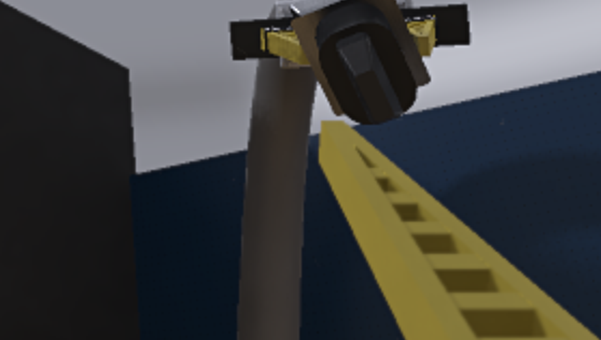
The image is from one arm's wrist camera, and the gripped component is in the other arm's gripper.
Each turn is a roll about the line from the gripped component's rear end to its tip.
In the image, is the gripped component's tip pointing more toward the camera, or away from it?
Toward
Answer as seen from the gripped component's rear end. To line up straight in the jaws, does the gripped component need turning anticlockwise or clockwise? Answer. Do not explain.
Anticlockwise
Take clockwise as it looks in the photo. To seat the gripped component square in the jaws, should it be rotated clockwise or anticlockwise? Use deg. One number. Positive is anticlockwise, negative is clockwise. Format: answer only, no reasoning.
-19
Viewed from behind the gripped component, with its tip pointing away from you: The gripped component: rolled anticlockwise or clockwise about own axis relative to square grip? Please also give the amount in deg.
Clockwise, 19 deg
